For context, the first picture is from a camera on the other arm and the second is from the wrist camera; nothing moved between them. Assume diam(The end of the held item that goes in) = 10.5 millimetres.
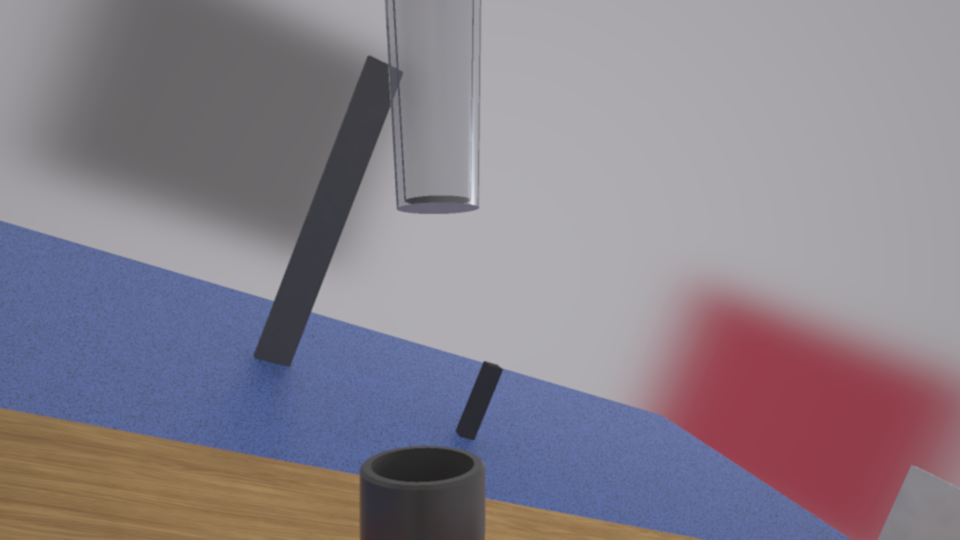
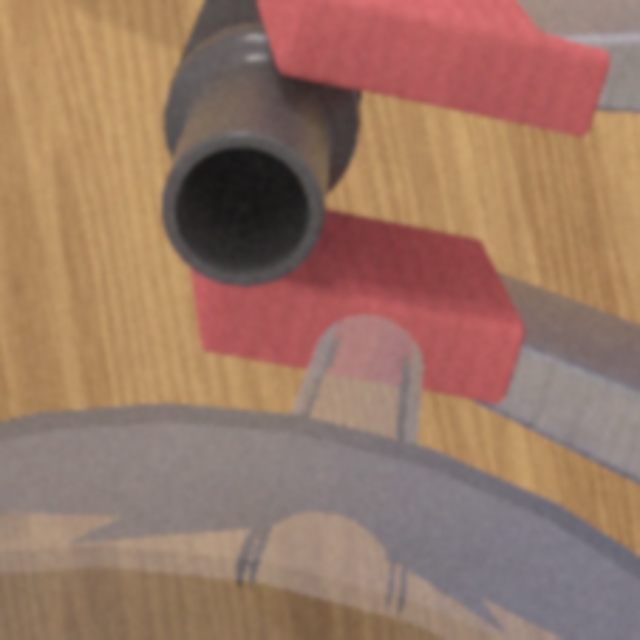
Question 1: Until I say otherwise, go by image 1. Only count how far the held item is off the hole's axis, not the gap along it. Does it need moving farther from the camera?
Yes.
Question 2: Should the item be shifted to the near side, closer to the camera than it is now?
No
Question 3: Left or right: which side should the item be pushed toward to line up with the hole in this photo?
left
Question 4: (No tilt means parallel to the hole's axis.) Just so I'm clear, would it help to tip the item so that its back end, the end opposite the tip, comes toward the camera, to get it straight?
Yes
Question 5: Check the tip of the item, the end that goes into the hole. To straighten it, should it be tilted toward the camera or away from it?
Away from it
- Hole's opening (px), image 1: [422, 463]
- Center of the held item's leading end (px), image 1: [438, 208]
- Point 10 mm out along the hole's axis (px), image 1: [422, 381]
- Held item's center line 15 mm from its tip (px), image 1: [434, 62]
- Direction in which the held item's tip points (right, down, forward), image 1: [0.03, 1.00, -0.05]
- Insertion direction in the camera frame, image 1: [0.00, 1.00, 0.03]
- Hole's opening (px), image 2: [242, 211]
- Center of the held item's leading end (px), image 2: [367, 366]
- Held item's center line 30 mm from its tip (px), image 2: [317, 595]
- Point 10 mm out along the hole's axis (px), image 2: [232, 254]
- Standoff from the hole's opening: 30.0 mm
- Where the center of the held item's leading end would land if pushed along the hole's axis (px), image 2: [372, 217]
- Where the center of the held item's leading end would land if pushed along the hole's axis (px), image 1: [438, 501]
